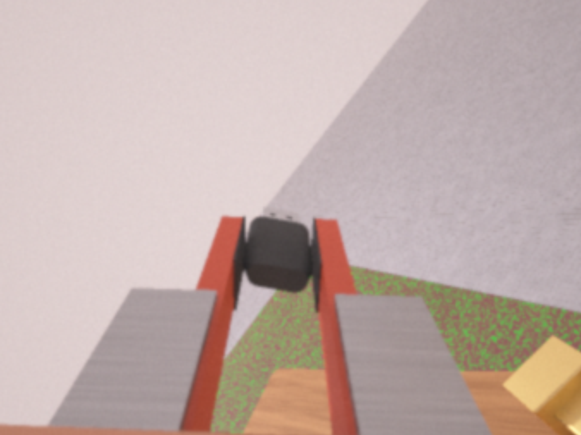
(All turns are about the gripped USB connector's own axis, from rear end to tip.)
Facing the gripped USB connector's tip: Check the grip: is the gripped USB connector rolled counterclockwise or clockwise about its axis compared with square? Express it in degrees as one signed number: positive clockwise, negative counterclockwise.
-9.5
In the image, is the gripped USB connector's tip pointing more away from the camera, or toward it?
away
